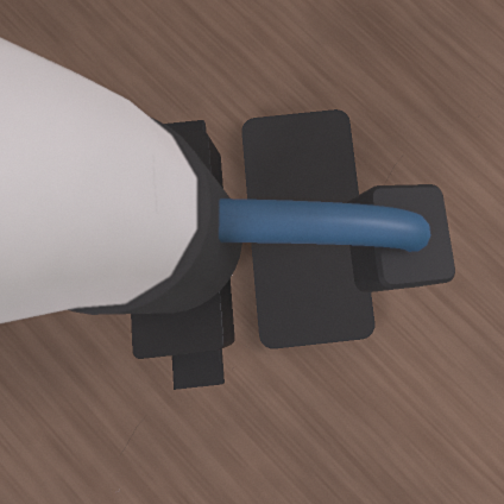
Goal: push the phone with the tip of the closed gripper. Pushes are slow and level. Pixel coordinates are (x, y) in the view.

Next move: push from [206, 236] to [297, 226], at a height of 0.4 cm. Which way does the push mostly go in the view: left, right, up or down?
right

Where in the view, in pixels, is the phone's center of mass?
[306, 225]

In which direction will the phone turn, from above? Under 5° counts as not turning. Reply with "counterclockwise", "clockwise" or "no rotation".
no rotation
